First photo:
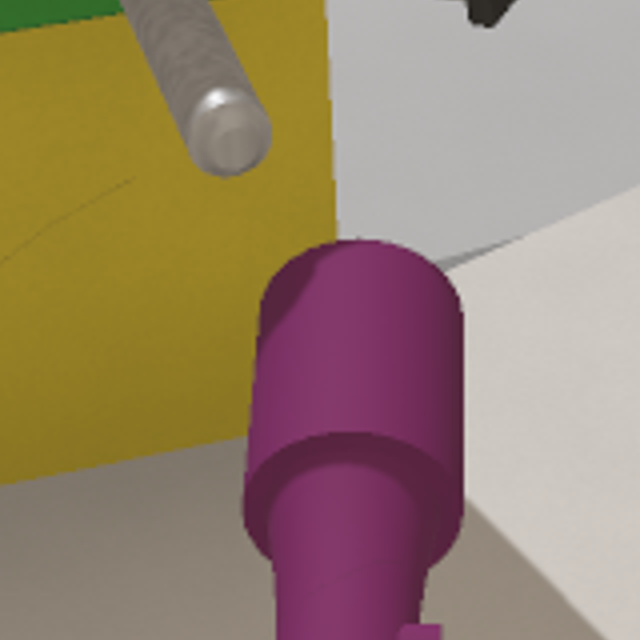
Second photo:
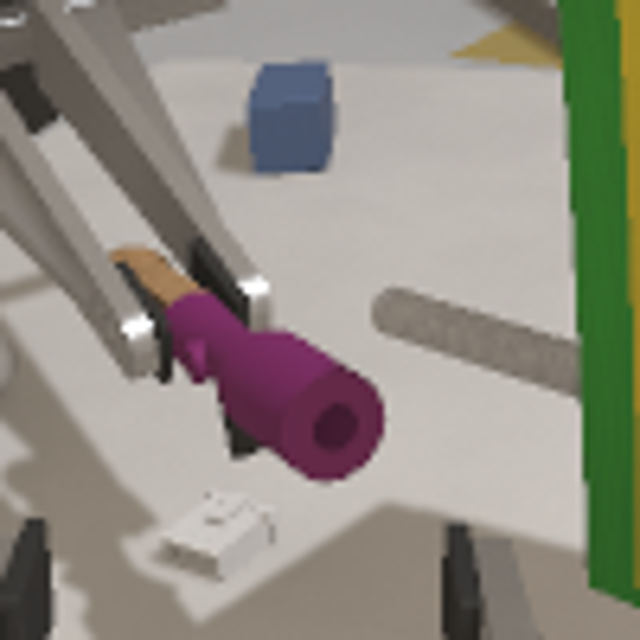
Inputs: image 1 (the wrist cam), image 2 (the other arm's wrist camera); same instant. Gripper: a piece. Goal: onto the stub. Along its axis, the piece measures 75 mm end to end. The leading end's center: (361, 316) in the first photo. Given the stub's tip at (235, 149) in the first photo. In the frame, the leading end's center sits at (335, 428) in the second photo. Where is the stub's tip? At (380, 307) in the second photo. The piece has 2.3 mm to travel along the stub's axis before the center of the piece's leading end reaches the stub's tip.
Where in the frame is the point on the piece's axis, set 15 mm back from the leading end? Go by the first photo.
(354, 464)

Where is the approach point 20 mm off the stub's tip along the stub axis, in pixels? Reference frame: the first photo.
(314, 313)

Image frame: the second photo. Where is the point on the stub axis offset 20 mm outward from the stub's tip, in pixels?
(266, 271)

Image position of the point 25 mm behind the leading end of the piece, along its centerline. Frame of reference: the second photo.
(251, 368)

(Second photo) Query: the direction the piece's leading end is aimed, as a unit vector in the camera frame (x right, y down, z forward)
[0.44, 0.26, -0.86]

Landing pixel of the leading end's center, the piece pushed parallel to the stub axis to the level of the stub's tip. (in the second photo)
(349, 433)

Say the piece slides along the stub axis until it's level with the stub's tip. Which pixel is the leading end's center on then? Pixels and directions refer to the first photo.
(352, 298)

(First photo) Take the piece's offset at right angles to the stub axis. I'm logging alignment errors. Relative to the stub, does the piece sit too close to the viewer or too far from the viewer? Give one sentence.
It sits too far from the viewer.

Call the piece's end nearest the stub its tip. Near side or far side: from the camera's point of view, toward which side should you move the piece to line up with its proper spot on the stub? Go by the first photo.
Near side

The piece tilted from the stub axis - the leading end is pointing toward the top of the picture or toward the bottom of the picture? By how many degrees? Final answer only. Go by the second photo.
7 deg down

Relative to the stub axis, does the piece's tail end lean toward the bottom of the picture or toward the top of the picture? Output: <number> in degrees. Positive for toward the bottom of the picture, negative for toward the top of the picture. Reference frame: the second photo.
-7
